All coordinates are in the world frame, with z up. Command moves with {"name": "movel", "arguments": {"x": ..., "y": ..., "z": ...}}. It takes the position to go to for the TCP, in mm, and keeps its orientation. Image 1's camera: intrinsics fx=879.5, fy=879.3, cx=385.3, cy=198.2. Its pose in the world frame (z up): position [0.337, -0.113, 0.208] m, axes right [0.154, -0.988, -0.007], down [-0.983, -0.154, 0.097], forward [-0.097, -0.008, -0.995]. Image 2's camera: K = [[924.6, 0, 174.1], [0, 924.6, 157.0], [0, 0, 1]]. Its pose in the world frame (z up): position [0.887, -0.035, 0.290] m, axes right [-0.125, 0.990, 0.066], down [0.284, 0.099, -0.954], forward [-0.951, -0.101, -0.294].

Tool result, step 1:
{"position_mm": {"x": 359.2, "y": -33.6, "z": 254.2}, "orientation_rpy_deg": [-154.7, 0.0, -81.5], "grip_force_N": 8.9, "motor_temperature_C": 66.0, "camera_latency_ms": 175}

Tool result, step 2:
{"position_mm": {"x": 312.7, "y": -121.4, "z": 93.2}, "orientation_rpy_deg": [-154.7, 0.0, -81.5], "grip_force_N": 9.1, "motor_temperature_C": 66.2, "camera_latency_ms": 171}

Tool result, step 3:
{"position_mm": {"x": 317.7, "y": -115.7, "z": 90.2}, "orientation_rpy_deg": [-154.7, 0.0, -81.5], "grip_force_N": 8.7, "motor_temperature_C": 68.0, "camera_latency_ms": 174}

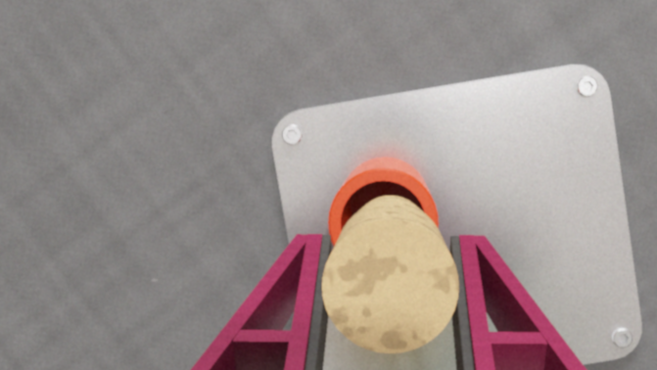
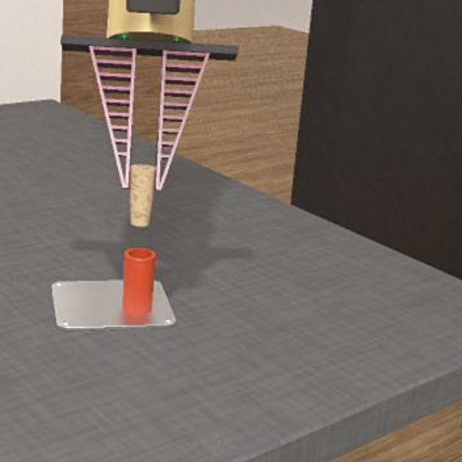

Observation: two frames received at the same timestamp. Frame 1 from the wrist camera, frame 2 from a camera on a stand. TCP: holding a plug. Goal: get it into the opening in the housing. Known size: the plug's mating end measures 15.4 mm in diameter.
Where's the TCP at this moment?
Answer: {"x": 317.7, "y": -115.7, "z": 90.2}
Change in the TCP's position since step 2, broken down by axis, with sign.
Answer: {"x": 5.0, "y": 5.7, "z": -3.0}
